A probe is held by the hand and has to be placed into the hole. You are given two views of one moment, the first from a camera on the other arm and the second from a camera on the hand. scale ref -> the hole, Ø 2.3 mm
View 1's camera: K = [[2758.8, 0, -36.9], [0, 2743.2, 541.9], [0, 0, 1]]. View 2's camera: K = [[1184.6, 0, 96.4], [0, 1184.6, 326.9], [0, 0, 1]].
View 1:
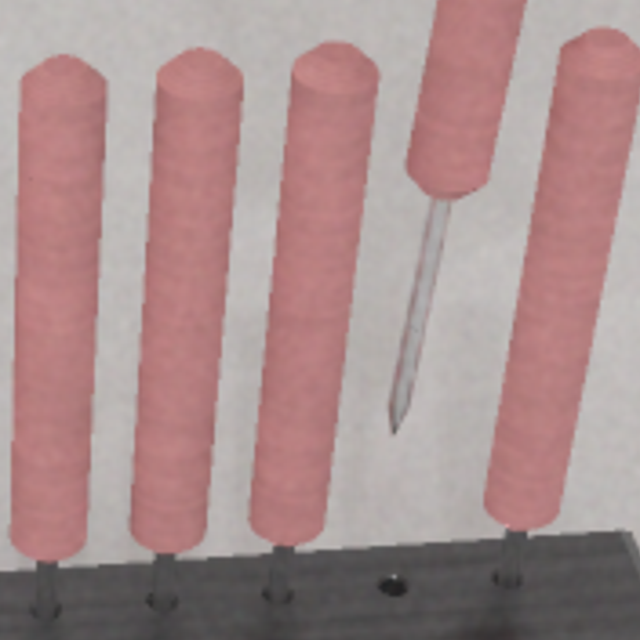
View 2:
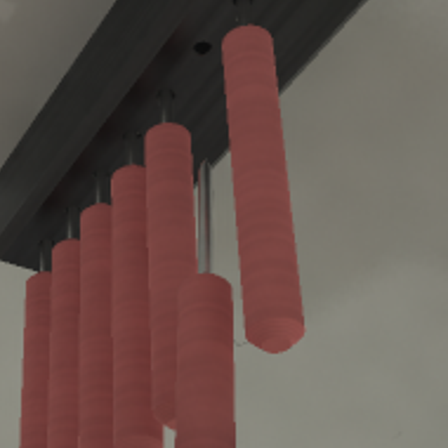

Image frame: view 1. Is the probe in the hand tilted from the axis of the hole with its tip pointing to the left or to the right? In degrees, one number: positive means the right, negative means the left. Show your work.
Tip at [392, 434]
30 mm back along its center line: [460, 103]
If it were straight, that would be at [435, 126]
The difference has a component of 21.5 px to the right
At about 13.35 px/mm, that's 21.5 / 13.35 = 1.6 mm
Its tail end leans asin(1.6 / 30) = 3° that way, so its tip points to the left
=> -3
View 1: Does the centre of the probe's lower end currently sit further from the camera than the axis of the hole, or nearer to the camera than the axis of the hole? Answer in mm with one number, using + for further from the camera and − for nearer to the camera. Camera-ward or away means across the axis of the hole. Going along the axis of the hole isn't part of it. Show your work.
View 1: tip at [392, 434], hole at [393, 585]
View 2: tip at [205, 158], hole at [202, 49]
Let g be the gap along the axis, d the offset away from view 1's camera, and s the offset to the right in view 1
s ≈ -1.9 mm
In view 1 it looks 12.4 mm out along the axis: 0.75 g + 0.66 d = 12.4
In view 2 it looks 14.1 mm out along the axis: 0.7 g - 0.57 d - 0.44 s = 14.1
Solving: g = 17.8 mm, d = -1.4 mm
=> -1.4
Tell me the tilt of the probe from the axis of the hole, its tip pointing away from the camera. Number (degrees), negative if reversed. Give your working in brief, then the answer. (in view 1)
Tip at [392, 434]
30 mm back along its center line: [460, 103]
If it were straight, that would be at [435, 126]
The difference has a component of 29.5 px further from the camera
At about 7.03 px/mm, that's 29.5 / 7.03 = 4.2 mm
Its tail end leans asin(4.2 / 30) = 8° that way, so its tip points nearer to the camera
=> -8
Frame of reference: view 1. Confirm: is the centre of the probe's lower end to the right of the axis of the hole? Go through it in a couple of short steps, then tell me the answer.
Tip at [392, 434], hole at [393, 585]
Gap along the axis ≈ 17.8 mm
Pushed straight in, it lands at [370, 593]
Its miss has a component of 21.8 px to the left
Scale that way ≈ 11.65 px/mm
Offset = 21.8 / 11.65 = 1.9 mm
=> No
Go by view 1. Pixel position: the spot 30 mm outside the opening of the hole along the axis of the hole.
[434, 308]
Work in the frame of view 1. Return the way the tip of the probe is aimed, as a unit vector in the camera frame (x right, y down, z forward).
[-0.09, 0.83, 0.56]
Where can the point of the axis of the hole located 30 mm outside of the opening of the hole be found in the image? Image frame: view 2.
[214, 219]
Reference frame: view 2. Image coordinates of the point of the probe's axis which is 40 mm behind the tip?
[205, 397]
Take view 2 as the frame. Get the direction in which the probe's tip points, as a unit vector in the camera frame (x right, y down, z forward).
[0.06, -0.76, 0.65]
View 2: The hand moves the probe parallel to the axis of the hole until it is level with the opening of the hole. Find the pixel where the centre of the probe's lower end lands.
[199, 61]
